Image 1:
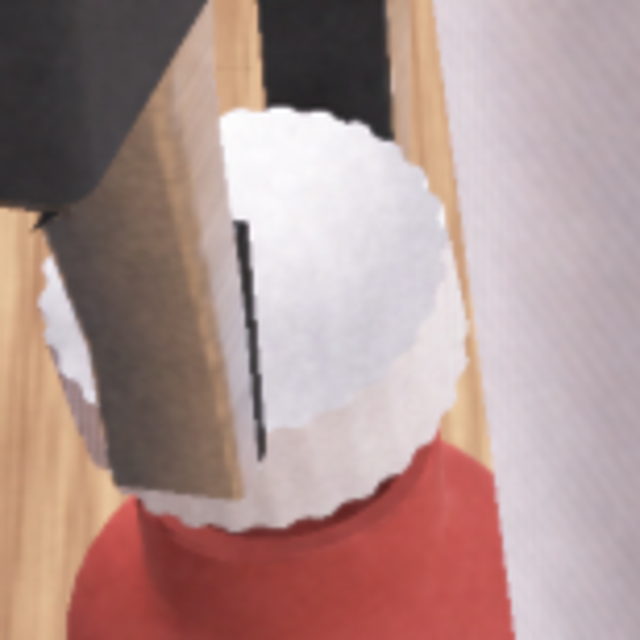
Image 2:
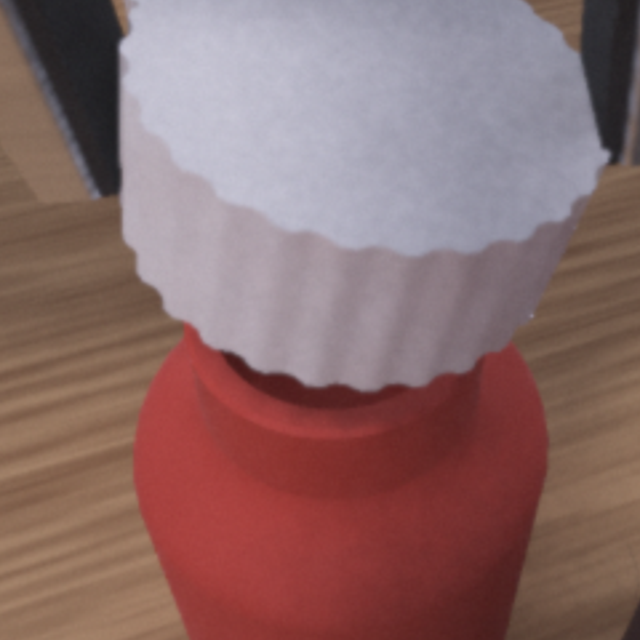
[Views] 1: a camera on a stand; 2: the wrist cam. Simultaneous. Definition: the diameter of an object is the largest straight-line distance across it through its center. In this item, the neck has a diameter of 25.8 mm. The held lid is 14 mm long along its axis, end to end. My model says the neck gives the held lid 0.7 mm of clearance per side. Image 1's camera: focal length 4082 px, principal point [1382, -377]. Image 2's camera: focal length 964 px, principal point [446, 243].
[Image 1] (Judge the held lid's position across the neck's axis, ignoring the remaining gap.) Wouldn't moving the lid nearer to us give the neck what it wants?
No
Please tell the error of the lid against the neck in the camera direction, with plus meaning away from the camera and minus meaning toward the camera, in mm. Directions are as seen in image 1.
-0.8 mm
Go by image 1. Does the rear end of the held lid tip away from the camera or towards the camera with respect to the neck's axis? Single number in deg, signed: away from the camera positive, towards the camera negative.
-10
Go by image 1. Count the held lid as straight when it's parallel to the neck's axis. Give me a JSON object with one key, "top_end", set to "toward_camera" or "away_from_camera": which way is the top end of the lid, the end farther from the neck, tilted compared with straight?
{"top_end": "toward_camera"}
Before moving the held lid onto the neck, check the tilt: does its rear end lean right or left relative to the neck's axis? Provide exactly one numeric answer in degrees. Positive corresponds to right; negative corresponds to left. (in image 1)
-4
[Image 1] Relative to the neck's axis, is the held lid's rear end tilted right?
No
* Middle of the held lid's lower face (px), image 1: [271, 360]
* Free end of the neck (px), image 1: [286, 444]
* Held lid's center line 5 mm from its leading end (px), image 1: [262, 327]
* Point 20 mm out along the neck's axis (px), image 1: [264, 278]
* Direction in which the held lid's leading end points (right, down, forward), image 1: [-0.05, 0.68, 0.73]
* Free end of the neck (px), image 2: [338, 303]
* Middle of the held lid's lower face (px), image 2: [345, 210]
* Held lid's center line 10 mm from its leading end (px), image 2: [369, 111]
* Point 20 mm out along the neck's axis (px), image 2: [328, 122]
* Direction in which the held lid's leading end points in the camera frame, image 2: [-0.24, 0.66, 0.71]
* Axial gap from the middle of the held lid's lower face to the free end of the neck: 0.0112 m
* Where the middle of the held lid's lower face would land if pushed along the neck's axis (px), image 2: [349, 303]
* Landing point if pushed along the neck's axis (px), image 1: [283, 452]
